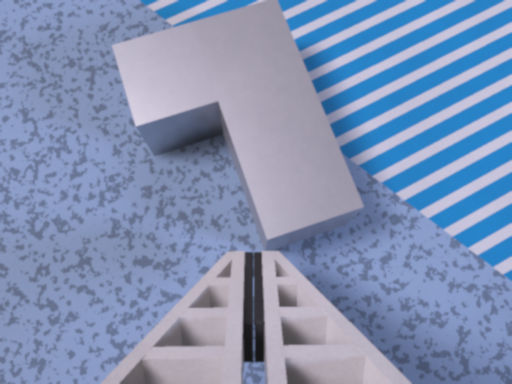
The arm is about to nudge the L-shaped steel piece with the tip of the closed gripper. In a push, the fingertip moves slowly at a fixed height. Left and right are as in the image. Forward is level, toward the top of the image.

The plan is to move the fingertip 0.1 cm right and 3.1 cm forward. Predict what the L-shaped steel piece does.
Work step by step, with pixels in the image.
The push goes from (253, 269) to (256, 165).
In the image, it goes mostly up.
The center of mass is at (244, 117). Projected to the push's height, it's at (244, 106).
The push's line passes right of the center of mass.
Pushing up, right of the center of mass, turns it counterclockwise.
Answer: It slides, and turns counterclockwise by about 5° (seen from above).
